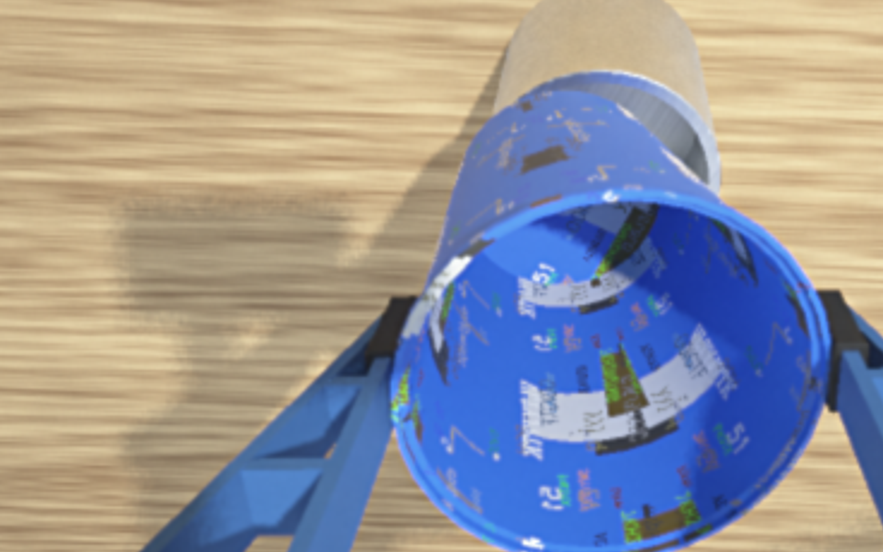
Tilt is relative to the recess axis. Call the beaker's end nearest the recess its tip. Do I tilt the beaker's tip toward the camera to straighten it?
Yes.
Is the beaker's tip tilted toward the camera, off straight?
No.
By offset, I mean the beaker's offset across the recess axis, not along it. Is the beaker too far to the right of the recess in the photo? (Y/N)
N
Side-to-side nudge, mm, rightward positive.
10 mm
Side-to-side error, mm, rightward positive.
-10 mm
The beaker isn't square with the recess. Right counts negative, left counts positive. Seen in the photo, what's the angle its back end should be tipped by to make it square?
8°
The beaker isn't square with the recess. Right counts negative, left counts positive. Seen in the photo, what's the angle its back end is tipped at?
-8°
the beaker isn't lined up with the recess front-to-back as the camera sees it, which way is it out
forward, toward the camera
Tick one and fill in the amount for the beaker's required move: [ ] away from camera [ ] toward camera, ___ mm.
Away from camera, 3 mm
